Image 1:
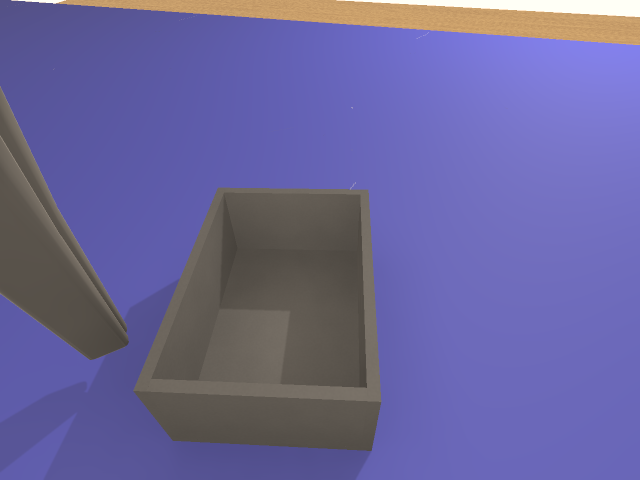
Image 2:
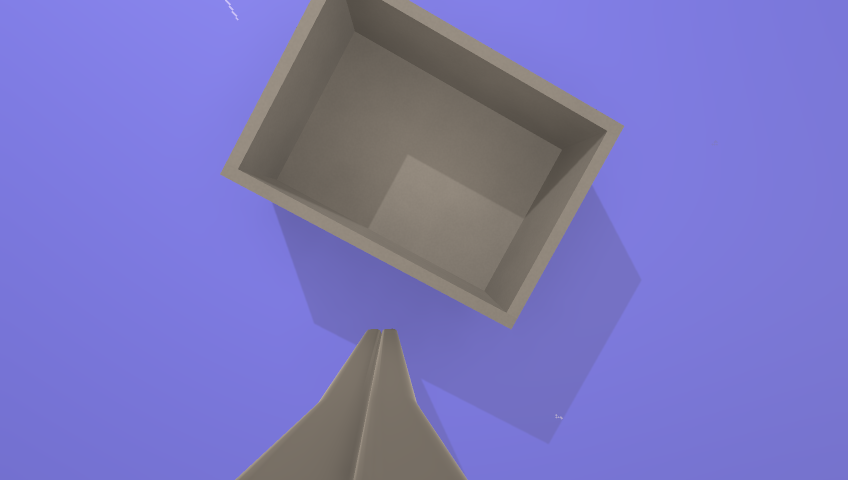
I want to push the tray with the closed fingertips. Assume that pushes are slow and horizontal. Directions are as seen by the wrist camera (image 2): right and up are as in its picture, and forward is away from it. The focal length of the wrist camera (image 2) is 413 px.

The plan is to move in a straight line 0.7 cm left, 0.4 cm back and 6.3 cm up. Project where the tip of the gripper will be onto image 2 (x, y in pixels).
(361, 181)

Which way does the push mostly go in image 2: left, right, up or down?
up

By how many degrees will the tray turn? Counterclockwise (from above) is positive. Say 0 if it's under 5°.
-22
